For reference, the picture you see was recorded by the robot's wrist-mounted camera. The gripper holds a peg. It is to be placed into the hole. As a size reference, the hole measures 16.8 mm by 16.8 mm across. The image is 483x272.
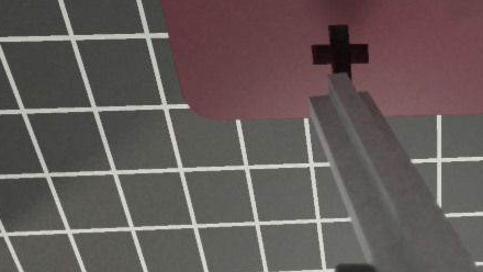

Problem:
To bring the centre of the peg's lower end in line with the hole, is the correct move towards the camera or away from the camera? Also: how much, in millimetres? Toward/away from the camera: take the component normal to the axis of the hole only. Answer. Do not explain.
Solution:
Towards, 5.3 mm

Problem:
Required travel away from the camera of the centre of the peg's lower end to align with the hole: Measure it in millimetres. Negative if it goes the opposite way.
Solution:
-5.3

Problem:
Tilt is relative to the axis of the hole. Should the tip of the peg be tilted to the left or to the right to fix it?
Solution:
The tip should be tilted to the right.

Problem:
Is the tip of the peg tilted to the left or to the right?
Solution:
The tip is tilted to the left.

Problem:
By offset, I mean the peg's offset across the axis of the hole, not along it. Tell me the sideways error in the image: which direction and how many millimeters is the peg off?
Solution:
Right, 1.1 mm

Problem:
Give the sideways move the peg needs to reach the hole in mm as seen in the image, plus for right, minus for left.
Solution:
-1.1 mm

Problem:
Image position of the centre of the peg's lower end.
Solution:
(338, 101)

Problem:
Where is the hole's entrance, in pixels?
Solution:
(340, 54)

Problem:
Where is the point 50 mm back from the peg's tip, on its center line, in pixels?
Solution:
(378, 181)

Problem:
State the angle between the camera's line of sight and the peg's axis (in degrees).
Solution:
21°

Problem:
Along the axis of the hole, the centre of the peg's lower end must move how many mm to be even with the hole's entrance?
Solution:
25.6 mm

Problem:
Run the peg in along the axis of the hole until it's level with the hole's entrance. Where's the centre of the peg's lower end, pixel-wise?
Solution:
(341, 72)
